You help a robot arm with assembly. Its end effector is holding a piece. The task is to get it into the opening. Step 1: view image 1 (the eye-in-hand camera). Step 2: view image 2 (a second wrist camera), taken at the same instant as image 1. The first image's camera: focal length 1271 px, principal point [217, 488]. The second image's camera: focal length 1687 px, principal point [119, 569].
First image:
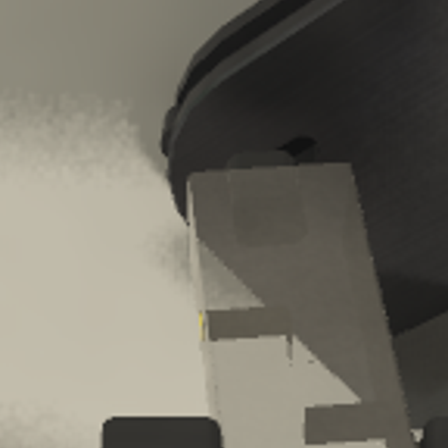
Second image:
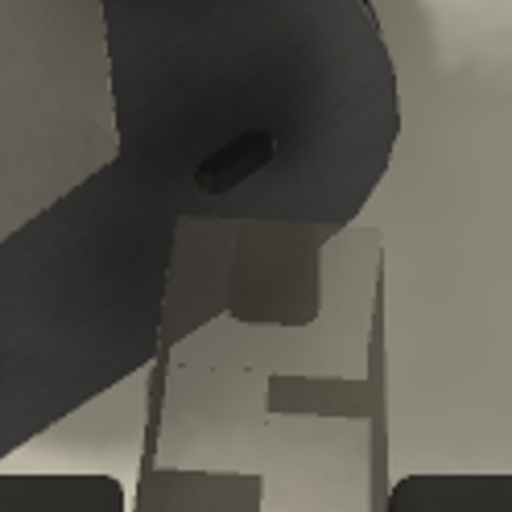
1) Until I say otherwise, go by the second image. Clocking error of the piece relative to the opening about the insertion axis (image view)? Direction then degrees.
CW 39 deg
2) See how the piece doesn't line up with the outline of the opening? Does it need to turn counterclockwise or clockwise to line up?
counterclockwise
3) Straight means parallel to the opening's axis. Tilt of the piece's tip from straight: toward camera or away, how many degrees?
Away, 6°
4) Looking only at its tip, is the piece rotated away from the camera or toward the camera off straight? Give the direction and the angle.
Away from the camera, 6°
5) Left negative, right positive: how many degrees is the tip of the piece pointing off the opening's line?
8°
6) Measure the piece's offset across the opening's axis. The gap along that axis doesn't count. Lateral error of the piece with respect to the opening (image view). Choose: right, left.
Right
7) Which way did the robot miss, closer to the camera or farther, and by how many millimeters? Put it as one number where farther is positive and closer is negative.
+4.1 mm
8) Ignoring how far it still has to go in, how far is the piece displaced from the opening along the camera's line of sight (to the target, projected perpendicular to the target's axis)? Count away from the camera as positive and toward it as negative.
+4.1 mm
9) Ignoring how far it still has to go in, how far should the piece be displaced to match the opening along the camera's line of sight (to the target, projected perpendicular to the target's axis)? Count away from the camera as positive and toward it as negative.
-4.1 mm
